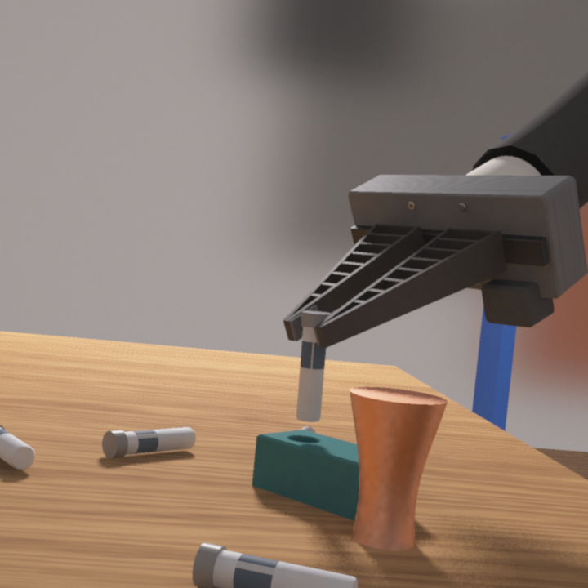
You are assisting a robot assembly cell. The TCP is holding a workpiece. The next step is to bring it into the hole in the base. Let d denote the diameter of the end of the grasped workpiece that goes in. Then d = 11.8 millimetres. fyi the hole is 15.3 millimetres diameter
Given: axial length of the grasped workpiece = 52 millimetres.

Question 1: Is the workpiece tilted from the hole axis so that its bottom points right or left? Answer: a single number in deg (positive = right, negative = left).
1.2
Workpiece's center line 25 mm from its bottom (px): [312, 368]
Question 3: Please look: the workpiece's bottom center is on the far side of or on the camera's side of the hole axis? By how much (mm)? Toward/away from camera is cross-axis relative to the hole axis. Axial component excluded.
Can't tell exactly from this view: somewhere between 9.0 mm to the camera's side and 1.0 mm to the far side. A closer look or another angle would help.
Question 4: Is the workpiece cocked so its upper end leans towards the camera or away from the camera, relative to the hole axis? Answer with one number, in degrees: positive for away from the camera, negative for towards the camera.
-2.1
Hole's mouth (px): [304, 439]
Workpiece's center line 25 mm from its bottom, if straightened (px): [313, 368]
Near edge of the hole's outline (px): [303, 442]
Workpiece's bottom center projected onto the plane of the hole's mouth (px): [306, 439]
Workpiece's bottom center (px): [308, 419]
